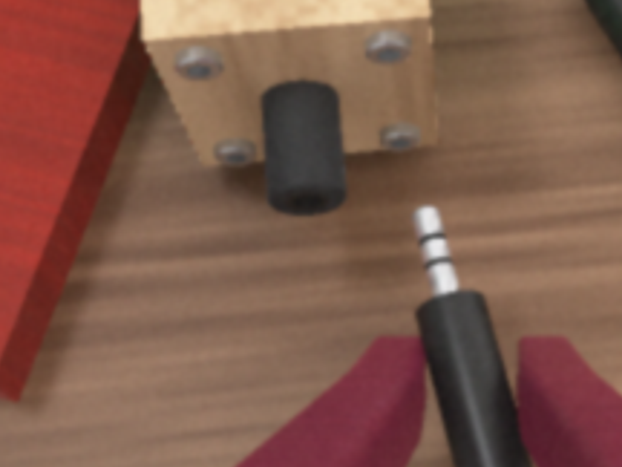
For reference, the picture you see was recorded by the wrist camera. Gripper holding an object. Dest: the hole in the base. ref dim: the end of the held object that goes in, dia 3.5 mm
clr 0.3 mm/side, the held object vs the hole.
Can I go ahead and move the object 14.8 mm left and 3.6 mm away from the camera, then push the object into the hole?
No. Tilt the object's rear end 8 degrees left and 7 degrees away from the camera, pivoting on its tip. Then make that move, and guide it straight in.
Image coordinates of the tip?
(424, 211)
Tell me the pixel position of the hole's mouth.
(307, 202)
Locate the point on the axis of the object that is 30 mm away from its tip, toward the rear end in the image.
(482, 425)
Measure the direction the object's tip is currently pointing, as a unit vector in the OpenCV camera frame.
[-0.27, -0.88, 0.40]
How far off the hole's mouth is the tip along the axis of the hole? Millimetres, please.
4.0 mm
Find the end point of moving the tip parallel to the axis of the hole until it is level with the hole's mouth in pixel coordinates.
(421, 182)
